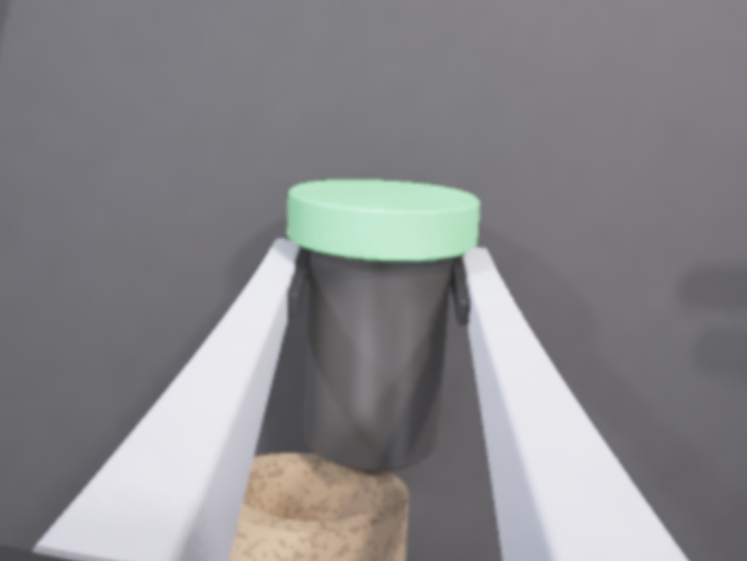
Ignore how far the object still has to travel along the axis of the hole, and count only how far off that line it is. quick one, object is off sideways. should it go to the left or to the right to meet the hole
to the left

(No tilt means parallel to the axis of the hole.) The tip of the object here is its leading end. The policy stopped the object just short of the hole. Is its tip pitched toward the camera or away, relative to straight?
Its tip is pitched away from the camera.

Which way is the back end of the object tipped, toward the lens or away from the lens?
Toward the lens

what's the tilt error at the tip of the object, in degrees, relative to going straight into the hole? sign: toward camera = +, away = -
-6.8°

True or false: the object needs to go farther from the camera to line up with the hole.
False
